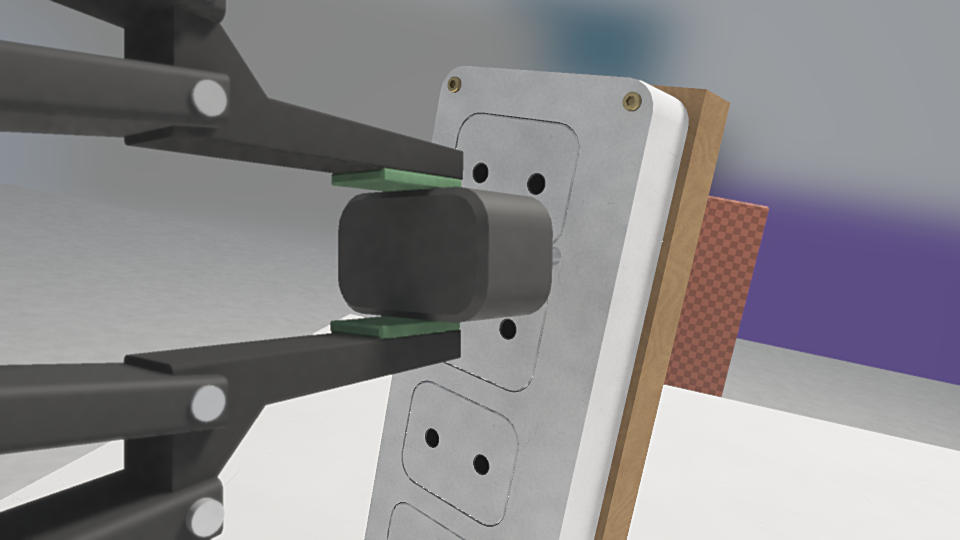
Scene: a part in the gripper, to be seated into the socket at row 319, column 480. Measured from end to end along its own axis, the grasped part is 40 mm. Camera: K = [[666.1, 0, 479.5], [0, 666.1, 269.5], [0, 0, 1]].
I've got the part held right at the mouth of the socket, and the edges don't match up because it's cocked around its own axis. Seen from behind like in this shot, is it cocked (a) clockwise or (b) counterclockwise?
b
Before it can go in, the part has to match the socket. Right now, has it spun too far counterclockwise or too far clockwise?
counterclockwise
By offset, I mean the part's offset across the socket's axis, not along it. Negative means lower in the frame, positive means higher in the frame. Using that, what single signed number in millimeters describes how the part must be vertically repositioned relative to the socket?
-15.7 mm
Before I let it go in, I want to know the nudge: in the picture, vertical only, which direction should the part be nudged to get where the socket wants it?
Down
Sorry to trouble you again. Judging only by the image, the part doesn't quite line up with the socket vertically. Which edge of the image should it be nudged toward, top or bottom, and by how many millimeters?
Bottom, 15.7 mm
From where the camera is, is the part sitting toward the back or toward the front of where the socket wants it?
front
